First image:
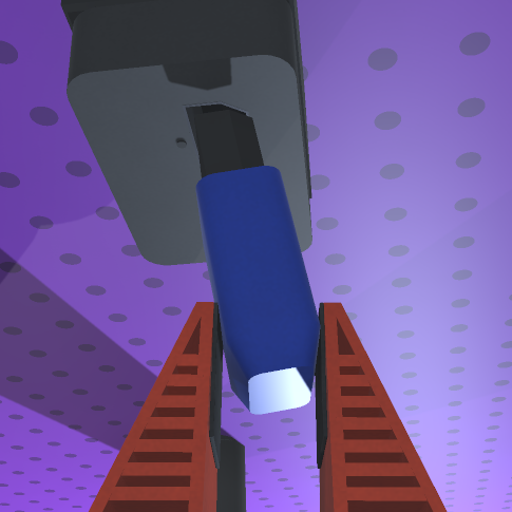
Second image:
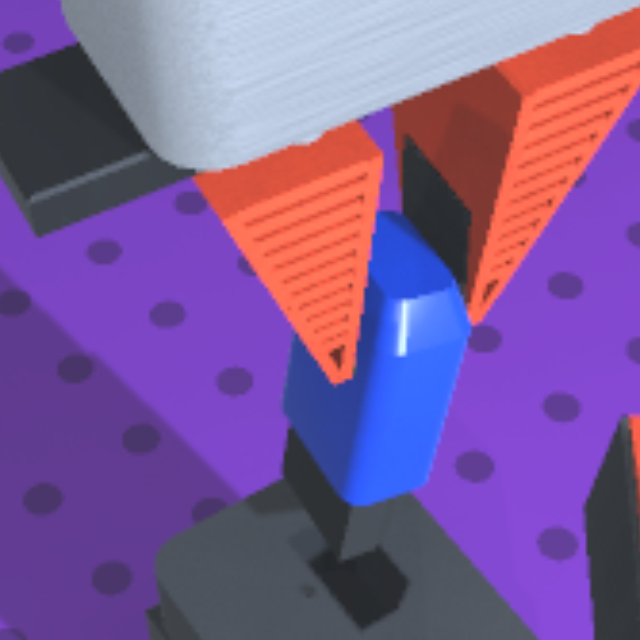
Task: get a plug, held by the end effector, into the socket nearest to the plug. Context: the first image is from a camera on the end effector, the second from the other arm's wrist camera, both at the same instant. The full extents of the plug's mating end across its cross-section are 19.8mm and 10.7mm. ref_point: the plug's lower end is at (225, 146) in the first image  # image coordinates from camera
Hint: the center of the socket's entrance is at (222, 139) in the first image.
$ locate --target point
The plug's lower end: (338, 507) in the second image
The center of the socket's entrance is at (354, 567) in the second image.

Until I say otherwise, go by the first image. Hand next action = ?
Tilt the plug's tail end 9° to the left, pivoting on its tip. Turn it 6° anticlockwise, as seen from its tail end. Move the plug 0.5 mm to the left and 7.0 mm away from the viewer. Then push it straight in.
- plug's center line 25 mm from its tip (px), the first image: (249, 253)
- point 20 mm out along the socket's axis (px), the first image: (223, 220)
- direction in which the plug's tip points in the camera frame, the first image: [-0.20, -0.88, 0.42]
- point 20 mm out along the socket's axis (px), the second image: (356, 494)
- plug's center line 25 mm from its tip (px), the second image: (363, 397)
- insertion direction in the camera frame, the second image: [0.02, 0.56, 0.83]
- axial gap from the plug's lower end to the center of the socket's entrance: 7.6 mm
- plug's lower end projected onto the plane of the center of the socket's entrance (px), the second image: (338, 533)
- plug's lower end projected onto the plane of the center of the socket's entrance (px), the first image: (225, 115)
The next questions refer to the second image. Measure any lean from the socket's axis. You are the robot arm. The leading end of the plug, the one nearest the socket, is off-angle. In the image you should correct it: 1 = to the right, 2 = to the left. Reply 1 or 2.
1
